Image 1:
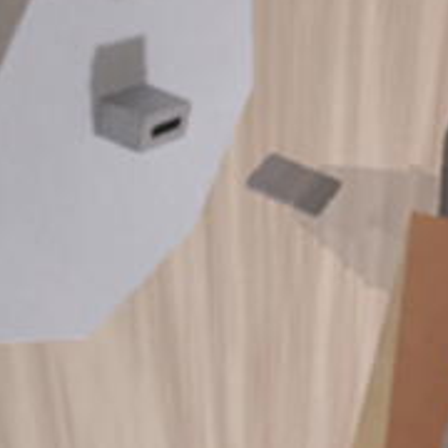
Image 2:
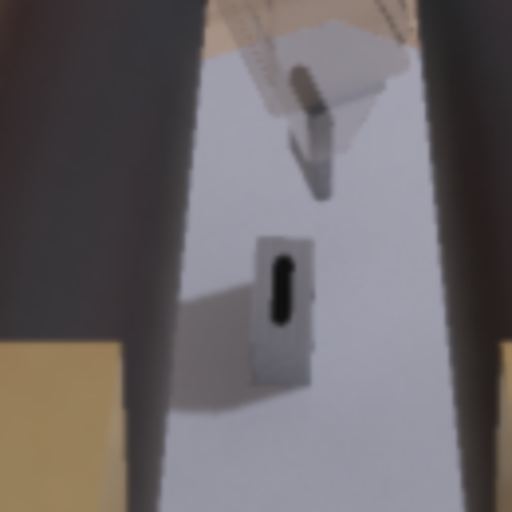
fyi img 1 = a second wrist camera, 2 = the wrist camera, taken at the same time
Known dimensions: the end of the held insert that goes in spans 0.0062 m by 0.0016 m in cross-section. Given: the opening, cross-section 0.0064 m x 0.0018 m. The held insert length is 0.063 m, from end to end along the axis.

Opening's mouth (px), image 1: (166, 127)
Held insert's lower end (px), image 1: (259, 169)
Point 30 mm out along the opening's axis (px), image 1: (384, 218)
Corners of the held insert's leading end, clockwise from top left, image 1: (272, 150), (273, 159), (245, 190), (244, 181)
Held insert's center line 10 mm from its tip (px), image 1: (330, 199)
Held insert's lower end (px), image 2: (311, 170)
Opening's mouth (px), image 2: (282, 289)
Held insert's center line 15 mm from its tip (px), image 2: (311, 54)
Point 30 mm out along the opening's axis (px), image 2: (278, 65)
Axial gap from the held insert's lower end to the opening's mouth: 0.0115 m
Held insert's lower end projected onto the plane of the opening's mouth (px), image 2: (311, 250)
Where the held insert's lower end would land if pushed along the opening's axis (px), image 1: (180, 136)

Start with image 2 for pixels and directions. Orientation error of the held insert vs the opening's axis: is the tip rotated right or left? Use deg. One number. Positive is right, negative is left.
0.0

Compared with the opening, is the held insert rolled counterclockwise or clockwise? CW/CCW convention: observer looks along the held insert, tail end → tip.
Counterclockwise

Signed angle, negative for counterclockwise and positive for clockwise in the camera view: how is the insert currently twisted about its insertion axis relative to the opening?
-25.2°

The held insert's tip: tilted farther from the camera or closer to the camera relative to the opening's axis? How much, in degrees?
0.0°

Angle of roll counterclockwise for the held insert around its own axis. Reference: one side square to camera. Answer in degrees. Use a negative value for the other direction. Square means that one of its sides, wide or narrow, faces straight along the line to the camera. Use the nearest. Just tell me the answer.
+23.0

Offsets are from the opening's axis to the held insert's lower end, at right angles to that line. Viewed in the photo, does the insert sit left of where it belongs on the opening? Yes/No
No

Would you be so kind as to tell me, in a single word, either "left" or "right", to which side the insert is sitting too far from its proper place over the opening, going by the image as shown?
right

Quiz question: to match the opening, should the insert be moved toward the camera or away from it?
Toward it

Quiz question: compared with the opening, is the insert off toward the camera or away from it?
Away from it

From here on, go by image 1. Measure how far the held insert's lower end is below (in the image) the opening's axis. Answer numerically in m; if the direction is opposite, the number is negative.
+0.0004
